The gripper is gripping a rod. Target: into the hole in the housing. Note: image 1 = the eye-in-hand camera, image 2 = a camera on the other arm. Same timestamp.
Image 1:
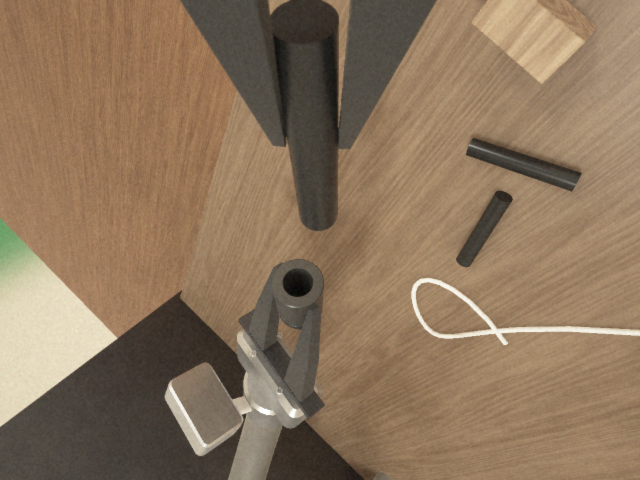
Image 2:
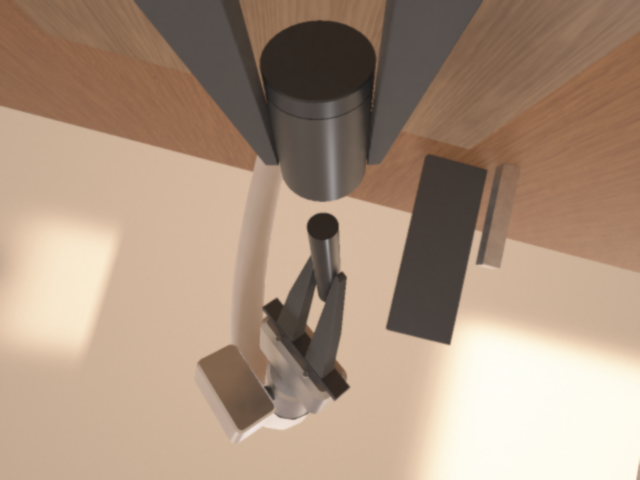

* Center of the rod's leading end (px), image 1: x=318, y=214
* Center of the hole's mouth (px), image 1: x=297, y=282
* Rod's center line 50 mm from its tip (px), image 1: x=311, y=120
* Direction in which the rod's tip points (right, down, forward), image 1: [0.04, 0.45, 0.89]
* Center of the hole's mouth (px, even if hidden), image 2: x=323, y=166
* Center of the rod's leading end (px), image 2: x=322, y=226
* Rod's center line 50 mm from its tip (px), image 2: x=327, y=272
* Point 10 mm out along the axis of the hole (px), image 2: x=324, y=184
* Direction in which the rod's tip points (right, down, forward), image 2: [-0.06, -0.48, -0.87]
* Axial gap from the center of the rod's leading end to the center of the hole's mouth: 58.2 mm
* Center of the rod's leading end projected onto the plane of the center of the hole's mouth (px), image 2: x=316, y=139
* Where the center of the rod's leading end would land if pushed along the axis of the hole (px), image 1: x=317, y=273

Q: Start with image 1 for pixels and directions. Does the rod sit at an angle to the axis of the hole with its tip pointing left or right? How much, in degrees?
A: Right, 2.7°

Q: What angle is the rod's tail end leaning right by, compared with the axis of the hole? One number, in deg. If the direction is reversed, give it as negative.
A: -2.7

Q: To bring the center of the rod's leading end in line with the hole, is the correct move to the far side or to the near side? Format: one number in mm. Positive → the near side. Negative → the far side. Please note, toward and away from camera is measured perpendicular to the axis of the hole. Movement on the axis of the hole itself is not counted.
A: 4.2

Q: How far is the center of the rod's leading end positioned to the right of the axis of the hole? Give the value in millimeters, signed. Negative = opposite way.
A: 9.9

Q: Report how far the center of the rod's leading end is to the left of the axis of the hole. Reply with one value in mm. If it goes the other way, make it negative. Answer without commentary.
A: -9.9

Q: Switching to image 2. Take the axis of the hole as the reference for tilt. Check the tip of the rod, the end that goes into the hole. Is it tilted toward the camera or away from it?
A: Away from it

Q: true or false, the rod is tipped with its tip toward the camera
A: false

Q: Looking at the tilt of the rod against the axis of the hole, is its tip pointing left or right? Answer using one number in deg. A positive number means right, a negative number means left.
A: -1.0

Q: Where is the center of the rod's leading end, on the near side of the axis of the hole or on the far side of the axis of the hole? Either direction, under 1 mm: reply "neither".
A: Far side
